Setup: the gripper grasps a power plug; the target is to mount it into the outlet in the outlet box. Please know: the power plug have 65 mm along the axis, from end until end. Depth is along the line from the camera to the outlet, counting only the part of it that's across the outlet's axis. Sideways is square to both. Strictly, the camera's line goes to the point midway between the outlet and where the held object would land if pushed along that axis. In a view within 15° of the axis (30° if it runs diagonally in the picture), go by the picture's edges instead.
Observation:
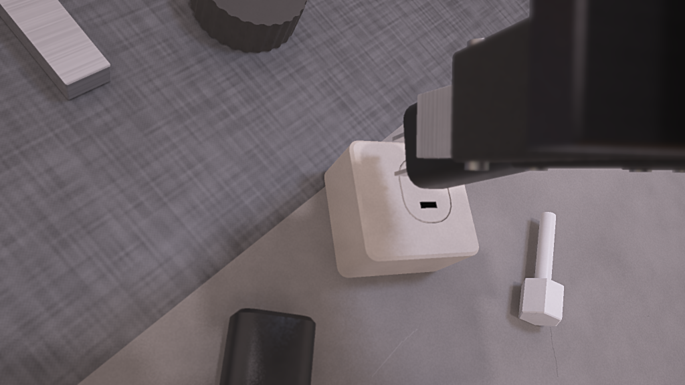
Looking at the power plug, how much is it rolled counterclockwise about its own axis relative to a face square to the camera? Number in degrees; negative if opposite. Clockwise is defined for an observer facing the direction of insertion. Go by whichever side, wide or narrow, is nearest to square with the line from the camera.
-19

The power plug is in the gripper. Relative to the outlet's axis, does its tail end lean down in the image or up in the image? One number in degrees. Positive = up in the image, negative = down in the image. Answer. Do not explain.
-12

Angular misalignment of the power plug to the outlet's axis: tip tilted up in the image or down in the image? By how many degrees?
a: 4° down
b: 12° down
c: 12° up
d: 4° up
c

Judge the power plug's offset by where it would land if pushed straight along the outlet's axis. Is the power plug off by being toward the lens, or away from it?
Toward the lens, 8.3 mm.

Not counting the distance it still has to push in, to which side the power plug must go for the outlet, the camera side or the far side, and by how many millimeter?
To the far side, 8.3 mm.

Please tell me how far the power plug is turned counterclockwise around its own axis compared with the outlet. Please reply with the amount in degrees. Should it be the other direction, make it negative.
0
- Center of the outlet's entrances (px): (425, 189)
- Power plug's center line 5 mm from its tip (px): (407, 154)
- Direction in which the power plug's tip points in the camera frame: [-0.42, 0.12, 0.90]

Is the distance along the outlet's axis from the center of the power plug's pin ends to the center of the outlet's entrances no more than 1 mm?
No
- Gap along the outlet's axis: 10.9 mm
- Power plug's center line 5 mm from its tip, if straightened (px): (407, 151)
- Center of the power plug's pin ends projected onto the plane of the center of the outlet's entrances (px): (386, 168)
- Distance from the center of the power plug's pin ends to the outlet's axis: 17.4 mm
